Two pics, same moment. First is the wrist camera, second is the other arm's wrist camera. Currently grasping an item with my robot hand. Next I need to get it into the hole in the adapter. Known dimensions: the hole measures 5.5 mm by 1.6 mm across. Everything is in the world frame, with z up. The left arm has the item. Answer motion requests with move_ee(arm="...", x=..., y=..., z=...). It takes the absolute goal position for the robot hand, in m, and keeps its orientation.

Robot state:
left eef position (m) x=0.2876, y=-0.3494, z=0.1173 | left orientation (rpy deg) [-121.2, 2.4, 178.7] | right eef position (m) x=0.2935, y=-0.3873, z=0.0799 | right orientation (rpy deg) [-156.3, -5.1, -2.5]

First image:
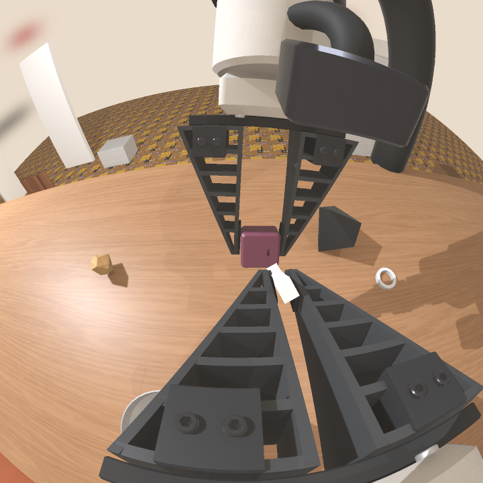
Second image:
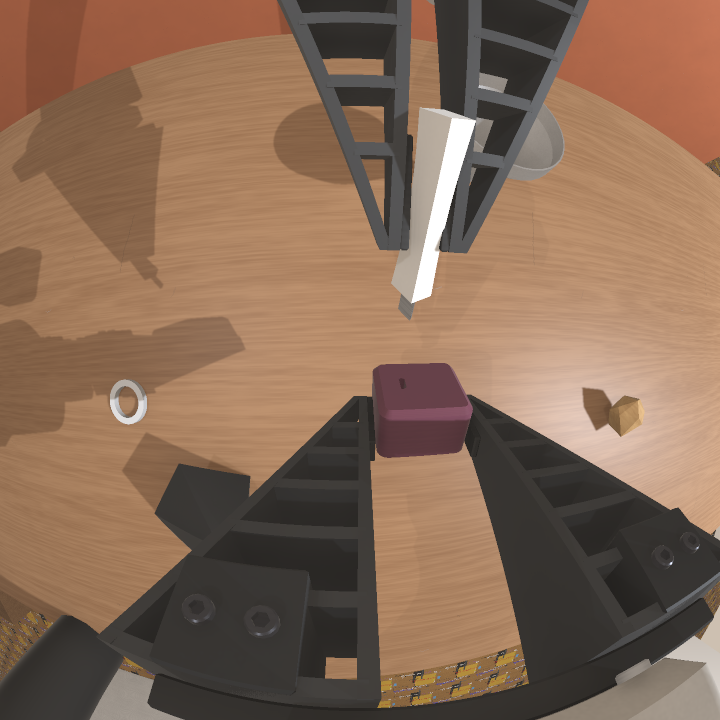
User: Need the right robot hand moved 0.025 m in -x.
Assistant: move_ee(arm="right", x=0.2685, y=-0.3873, z=0.0799)
